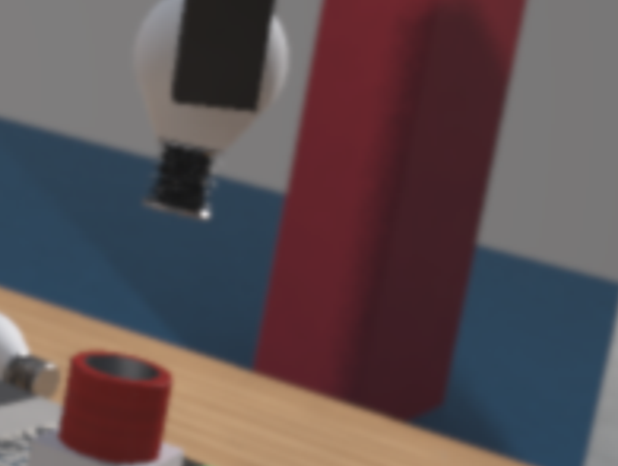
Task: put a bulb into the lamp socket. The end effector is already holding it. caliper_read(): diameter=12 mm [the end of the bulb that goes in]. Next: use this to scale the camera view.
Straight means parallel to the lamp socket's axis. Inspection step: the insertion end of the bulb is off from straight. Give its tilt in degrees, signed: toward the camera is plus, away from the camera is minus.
9°
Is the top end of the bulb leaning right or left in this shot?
Right.
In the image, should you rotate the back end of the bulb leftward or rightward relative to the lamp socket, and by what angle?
Leftward, 3°
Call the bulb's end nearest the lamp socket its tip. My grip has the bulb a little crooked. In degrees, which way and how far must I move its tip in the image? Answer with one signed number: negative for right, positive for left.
-3°
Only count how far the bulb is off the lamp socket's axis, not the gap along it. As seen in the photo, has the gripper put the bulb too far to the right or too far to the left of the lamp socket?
It has put it too far to the right.
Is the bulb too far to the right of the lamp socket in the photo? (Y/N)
Y
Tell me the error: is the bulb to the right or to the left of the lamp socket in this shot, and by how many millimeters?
To the right, 4.3 millimeters
